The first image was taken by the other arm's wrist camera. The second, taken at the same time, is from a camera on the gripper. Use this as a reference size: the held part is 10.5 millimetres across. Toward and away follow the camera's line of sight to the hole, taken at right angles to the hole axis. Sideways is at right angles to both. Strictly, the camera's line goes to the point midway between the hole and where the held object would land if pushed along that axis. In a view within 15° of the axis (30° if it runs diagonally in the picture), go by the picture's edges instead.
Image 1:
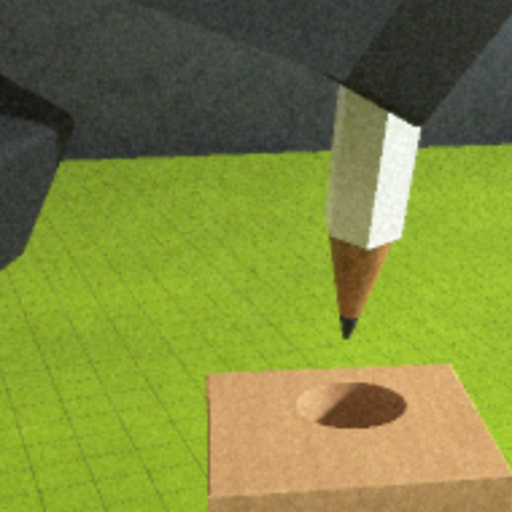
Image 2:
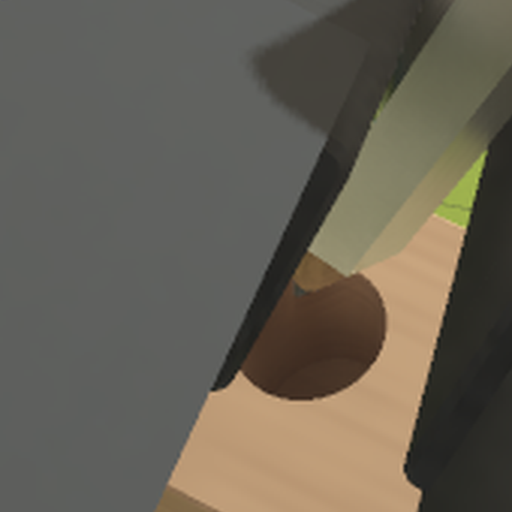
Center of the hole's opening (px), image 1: [351, 404]
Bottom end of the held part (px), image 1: [346, 337]
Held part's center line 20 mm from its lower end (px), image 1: [363, 221]
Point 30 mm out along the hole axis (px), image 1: [355, 201]
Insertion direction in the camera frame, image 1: [-0.07, 0.93, 0.37]
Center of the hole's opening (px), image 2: [309, 328]
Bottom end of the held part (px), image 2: [298, 291]
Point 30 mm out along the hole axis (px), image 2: [270, 175]
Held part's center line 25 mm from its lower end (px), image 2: [366, 196]
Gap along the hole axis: 10.8 mm
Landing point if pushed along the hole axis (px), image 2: [310, 340]
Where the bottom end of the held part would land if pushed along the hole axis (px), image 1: [345, 407]
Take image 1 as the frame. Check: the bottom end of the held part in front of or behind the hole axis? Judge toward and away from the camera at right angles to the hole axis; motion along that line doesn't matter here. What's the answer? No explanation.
In front
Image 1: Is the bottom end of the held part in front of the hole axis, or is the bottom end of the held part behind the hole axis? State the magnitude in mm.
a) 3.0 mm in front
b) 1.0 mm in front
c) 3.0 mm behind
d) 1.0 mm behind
b
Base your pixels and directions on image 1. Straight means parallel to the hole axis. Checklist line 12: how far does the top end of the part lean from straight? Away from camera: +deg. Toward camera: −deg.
-21°
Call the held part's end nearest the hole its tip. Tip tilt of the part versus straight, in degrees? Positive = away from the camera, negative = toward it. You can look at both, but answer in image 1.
+21°
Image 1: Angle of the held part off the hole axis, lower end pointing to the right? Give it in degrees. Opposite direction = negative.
-6
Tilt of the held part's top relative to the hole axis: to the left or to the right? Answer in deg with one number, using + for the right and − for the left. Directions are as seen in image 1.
6
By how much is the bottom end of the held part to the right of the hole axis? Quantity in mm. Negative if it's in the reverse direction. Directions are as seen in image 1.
-1.0
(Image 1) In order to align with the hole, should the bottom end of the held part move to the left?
No
